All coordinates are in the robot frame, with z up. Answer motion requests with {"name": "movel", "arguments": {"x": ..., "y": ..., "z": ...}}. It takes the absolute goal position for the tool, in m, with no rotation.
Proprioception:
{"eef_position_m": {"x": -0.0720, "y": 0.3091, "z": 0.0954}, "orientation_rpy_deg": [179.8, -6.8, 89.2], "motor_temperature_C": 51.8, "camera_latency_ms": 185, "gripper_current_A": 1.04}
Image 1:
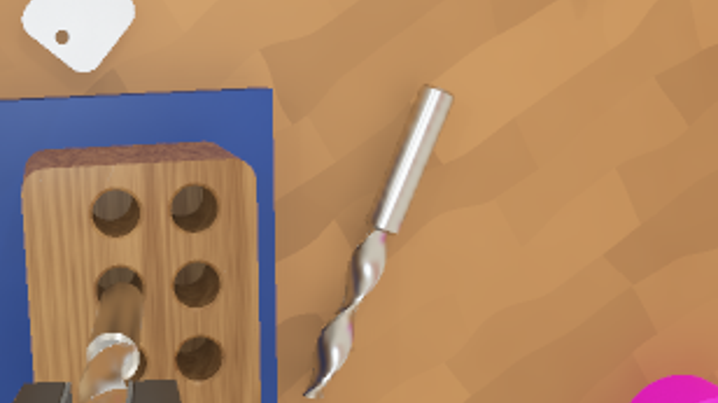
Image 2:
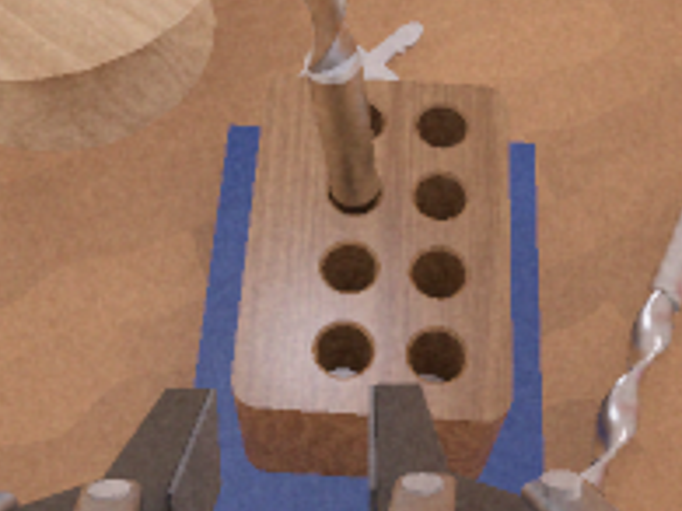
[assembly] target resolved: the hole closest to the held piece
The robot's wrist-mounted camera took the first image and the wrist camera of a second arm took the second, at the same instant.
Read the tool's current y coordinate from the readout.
0.3091

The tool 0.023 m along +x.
{"name": "movel", "arguments": {"x": -0.0490, "y": 0.3091, "z": 0.0954}}
